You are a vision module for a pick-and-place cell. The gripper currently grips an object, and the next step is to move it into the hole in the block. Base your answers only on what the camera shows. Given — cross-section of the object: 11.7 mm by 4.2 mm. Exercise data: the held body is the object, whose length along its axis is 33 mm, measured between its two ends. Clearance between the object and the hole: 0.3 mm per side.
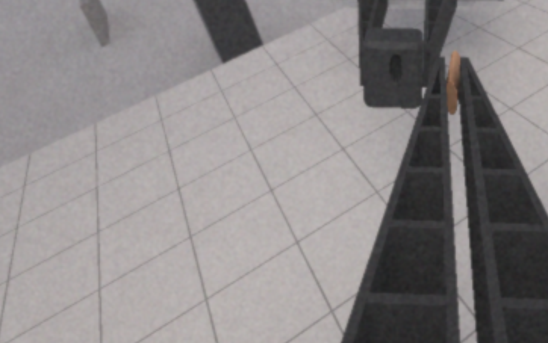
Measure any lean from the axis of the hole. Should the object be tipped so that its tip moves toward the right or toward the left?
Its tip should move toward the left.
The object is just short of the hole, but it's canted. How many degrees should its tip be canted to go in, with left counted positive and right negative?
+5°
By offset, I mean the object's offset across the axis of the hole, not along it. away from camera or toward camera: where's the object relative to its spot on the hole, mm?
toward camera, 2.7 mm
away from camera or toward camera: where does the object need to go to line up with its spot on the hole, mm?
away from camera, 2.7 mm
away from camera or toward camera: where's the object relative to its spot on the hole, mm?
toward camera, 2.7 mm
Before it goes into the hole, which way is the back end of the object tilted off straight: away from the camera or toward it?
The back end is tilted 7° toward the camera.
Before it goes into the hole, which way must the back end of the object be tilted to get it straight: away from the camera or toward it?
The back end must be tilted 7° away from the camera.
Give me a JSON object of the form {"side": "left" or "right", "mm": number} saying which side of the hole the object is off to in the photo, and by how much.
{"side": "right", "mm": 22.8}
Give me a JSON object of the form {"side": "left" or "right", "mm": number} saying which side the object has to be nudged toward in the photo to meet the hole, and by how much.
{"side": "left", "mm": 22.8}
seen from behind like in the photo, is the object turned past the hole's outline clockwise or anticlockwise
anticlockwise
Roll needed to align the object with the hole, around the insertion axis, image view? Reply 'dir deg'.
cw 6
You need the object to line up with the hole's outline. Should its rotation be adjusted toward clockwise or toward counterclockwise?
It should be adjusted toward clockwise.
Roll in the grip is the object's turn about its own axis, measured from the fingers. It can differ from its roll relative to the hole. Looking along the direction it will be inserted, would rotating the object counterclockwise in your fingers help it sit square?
No
